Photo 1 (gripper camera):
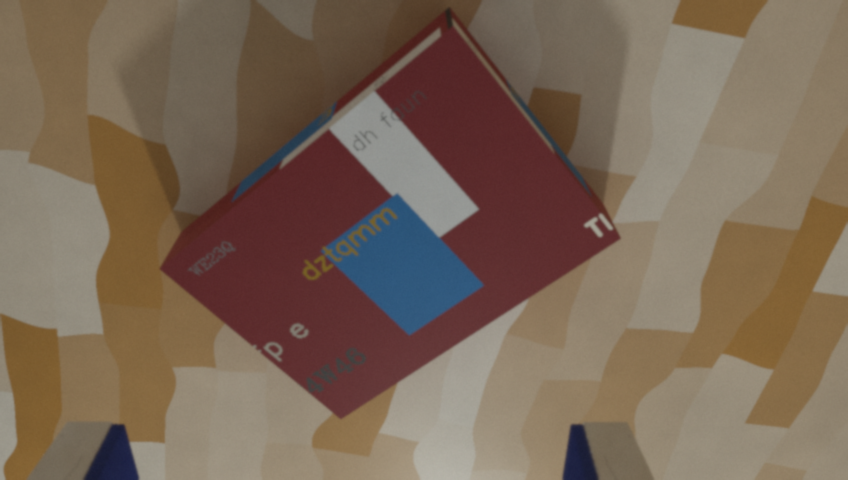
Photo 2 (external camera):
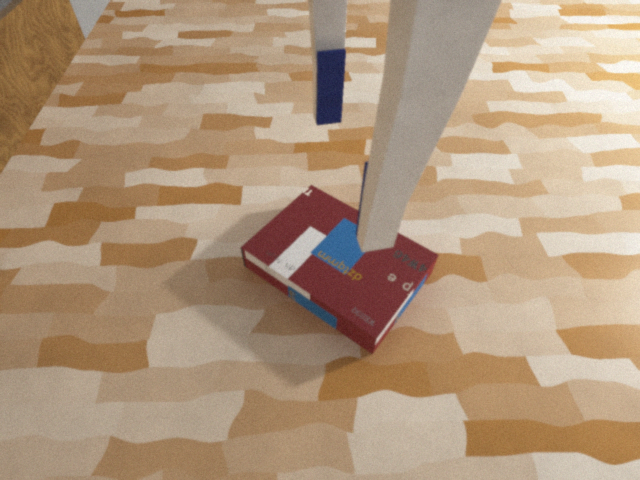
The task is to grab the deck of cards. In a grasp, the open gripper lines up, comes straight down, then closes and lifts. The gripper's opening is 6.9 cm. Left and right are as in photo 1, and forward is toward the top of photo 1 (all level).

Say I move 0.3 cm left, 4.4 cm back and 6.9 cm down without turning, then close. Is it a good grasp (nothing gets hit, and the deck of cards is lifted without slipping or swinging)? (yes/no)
no

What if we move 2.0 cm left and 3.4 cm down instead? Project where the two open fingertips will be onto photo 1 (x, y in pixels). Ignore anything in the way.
[93, 321] and [435, 322]

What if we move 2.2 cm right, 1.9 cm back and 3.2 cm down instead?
[309, 401] and [632, 401]

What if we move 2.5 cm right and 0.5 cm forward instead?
[288, 426] and [727, 427]

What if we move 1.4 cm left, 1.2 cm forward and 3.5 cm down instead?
[110, 269] and [466, 271]

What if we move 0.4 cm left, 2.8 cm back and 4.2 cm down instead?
[204, 399] and [502, 399]

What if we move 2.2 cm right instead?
[269, 449] and [699, 449]

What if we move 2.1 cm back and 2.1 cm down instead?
[192, 443] and [535, 443]
